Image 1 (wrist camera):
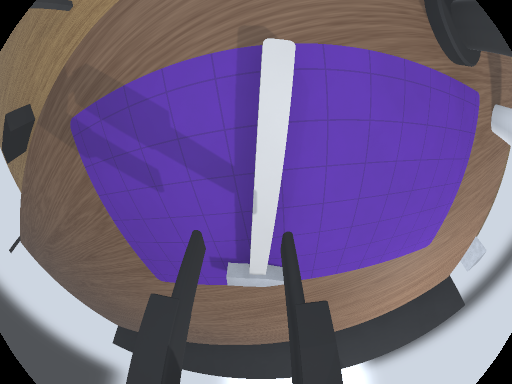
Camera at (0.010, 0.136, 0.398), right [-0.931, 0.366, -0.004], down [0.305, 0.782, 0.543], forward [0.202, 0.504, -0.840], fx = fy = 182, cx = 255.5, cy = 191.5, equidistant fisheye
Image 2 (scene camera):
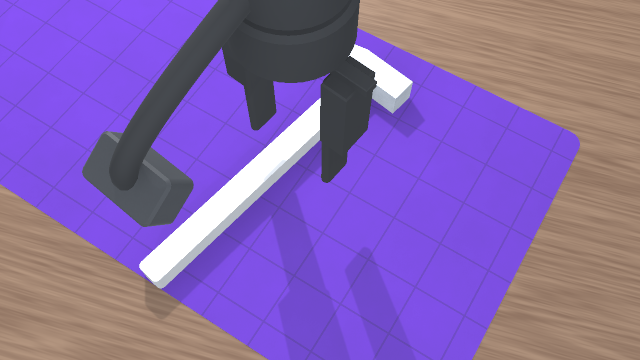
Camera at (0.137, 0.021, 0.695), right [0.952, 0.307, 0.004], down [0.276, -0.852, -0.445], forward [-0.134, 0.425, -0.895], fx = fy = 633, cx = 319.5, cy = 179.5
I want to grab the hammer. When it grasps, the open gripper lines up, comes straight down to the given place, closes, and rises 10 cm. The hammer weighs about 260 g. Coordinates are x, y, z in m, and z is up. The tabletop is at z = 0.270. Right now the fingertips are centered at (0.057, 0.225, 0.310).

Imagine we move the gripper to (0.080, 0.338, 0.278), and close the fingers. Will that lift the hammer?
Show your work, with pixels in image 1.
Open fingertips: (241, 279) and (285, 279)
Their height above the table: 0.008 m
Way in: a finger hits the hammer at (237, 284).
Answer: No

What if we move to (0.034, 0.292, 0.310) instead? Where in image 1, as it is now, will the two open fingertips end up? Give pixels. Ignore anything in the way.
(263, 277) and (321, 274)

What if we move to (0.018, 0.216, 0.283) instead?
(248, 195) and (320, 195)

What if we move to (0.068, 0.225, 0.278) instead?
(201, 216) and (264, 217)
